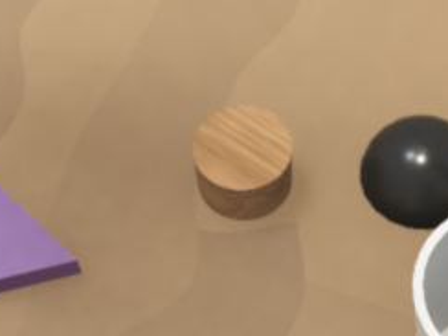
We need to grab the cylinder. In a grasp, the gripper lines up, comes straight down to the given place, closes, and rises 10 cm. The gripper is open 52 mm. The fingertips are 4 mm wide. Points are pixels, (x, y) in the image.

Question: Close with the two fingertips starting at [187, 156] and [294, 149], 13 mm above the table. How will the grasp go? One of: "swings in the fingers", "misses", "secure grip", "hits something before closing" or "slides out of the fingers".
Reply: secure grip
